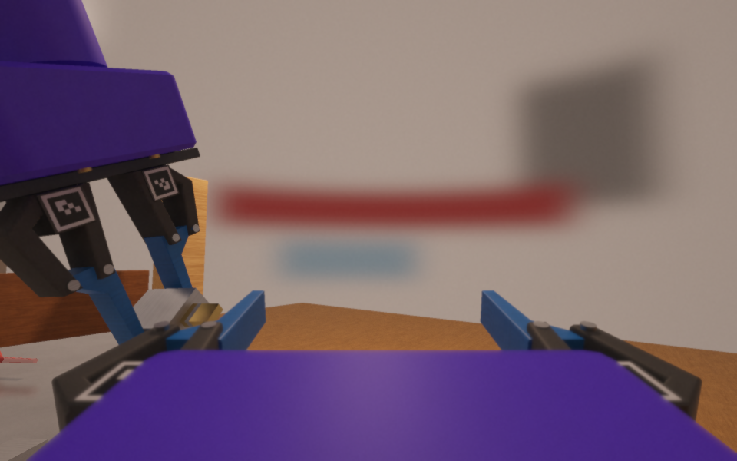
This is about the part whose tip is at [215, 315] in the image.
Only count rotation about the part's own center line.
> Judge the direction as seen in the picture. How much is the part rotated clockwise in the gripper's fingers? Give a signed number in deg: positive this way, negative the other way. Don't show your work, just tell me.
-19
